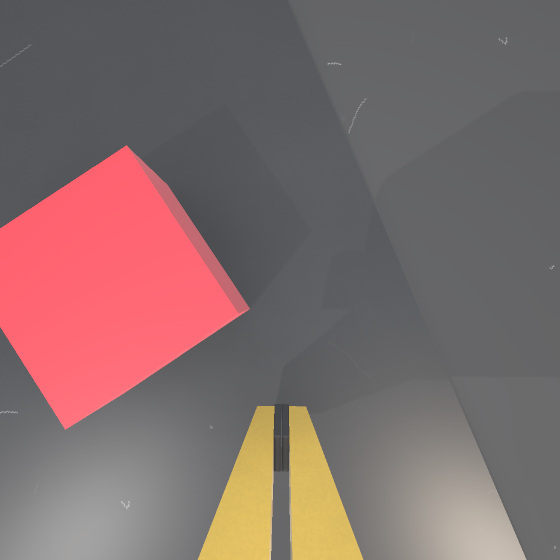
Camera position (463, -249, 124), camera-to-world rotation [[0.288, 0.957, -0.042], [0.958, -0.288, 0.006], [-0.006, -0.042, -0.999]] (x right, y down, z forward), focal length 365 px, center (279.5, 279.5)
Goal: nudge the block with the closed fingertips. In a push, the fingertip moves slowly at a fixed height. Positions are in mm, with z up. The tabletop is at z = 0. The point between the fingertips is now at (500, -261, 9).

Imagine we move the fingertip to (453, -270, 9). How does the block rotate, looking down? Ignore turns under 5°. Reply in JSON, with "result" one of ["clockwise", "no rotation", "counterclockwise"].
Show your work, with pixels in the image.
The push goes from (281, 419) to (211, 284).
In the image, it goes mostly up.
The center of mass is at (125, 286). Projected to the push's height, it's at (135, 287).
The push's line passes right of the center of mass.
Pushing up, right of the center of mass, turns it counterclockwise.
Answer: {"result": "counterclockwise"}

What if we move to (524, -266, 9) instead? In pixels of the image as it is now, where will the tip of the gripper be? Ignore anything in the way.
(286, 501)
